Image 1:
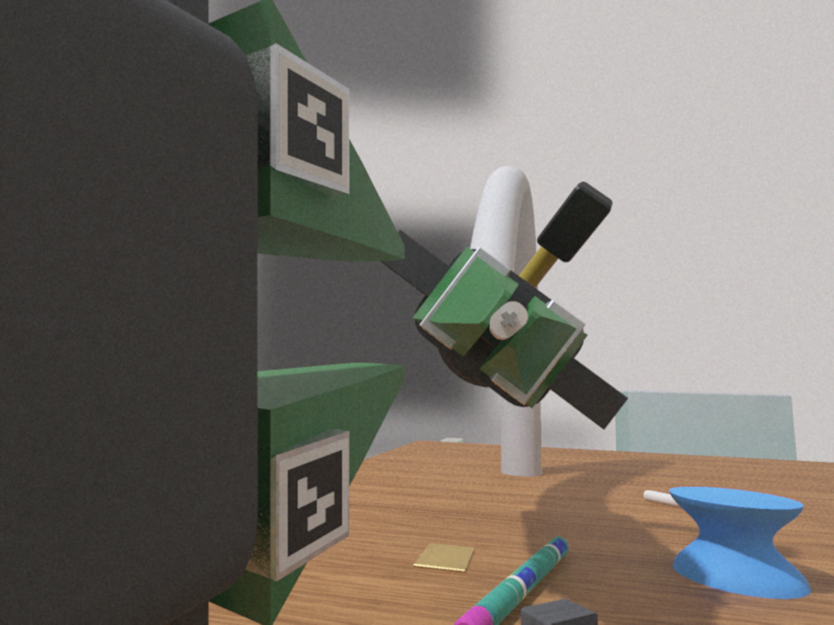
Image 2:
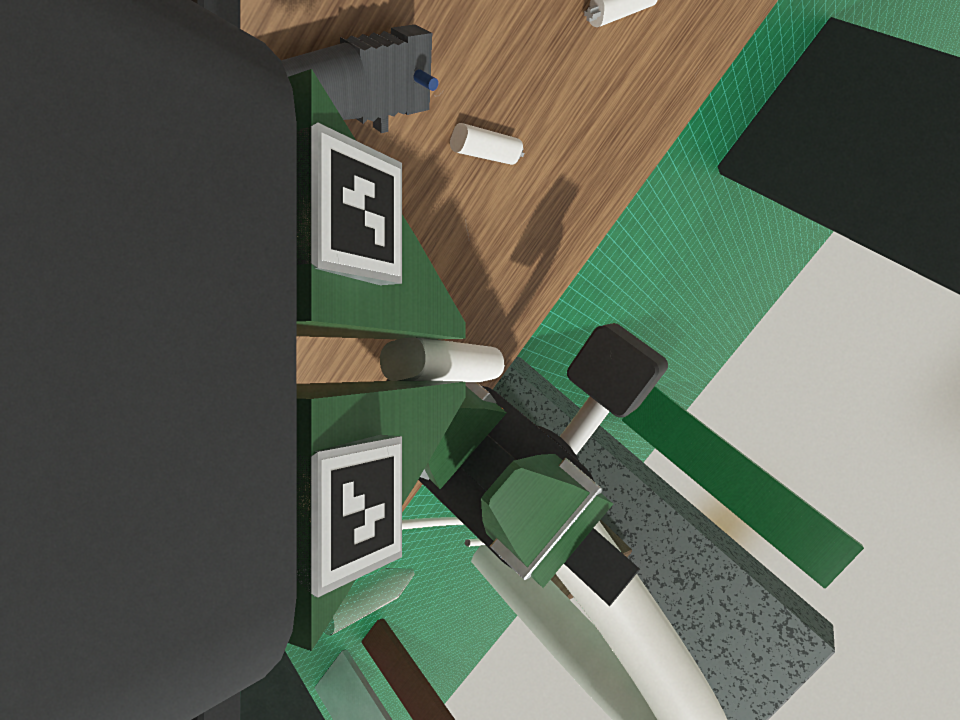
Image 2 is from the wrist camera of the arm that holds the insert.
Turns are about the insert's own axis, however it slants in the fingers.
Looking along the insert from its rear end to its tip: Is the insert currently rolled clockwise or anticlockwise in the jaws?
anticlockwise
